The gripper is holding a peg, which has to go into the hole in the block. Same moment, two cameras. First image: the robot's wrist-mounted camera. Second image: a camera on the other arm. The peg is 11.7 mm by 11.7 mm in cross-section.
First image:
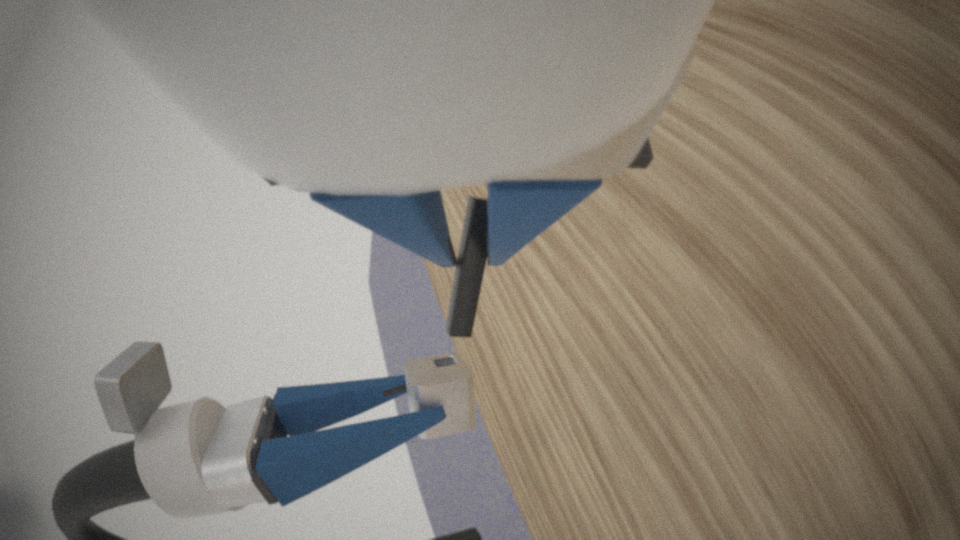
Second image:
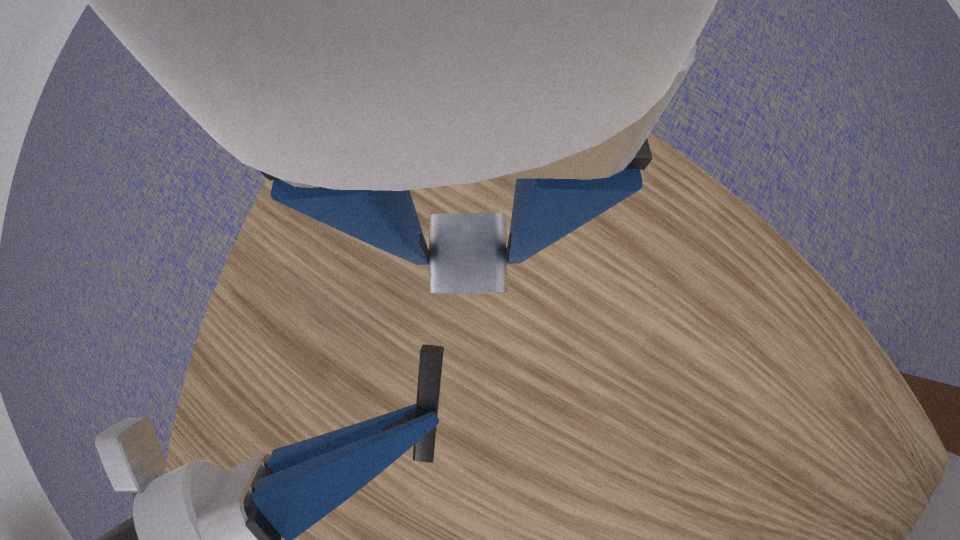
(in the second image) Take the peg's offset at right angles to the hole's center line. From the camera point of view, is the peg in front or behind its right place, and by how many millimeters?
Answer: Behind, 4 mm

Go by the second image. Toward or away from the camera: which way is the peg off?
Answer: Away from the camera

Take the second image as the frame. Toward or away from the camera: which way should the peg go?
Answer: Toward the camera

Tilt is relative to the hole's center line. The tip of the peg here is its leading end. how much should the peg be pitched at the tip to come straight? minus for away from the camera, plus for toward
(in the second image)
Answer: -11°

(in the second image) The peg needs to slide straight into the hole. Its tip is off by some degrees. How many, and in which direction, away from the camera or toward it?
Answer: 11 degrees, toward the camera.

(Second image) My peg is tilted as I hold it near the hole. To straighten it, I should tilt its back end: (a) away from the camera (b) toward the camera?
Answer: b

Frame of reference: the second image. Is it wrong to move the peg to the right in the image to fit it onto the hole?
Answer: No

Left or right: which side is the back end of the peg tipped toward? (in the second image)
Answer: Left

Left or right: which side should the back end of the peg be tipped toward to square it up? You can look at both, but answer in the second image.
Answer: Right
